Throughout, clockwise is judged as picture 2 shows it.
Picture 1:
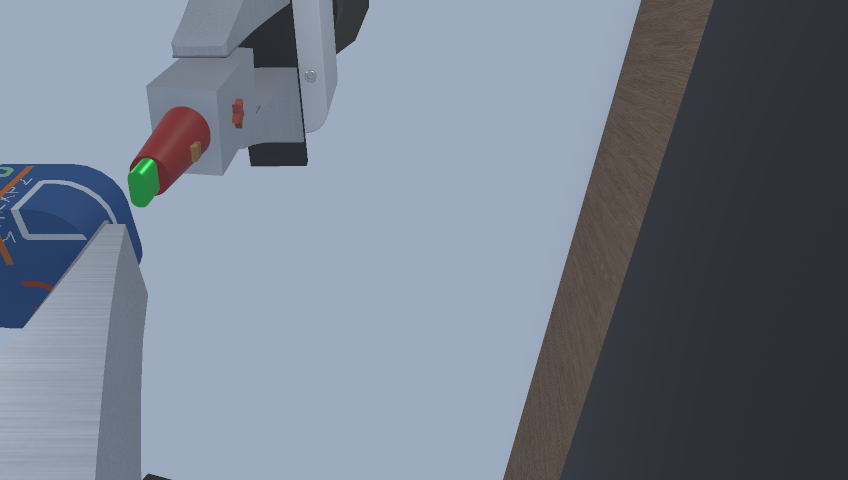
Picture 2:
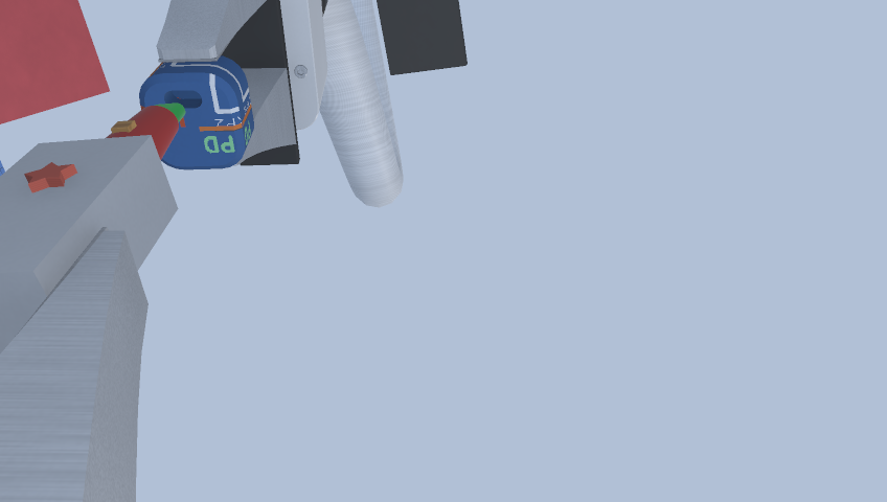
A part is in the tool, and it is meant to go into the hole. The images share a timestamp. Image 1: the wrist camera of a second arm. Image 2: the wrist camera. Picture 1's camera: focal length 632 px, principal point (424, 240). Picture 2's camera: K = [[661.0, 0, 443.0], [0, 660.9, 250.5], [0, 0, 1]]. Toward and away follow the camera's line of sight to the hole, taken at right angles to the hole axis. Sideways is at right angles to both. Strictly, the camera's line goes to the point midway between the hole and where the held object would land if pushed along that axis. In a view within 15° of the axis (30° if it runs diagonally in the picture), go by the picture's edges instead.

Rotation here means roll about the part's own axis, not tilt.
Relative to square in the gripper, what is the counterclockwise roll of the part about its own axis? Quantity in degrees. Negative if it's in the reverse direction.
5
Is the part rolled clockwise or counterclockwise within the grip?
counterclockwise
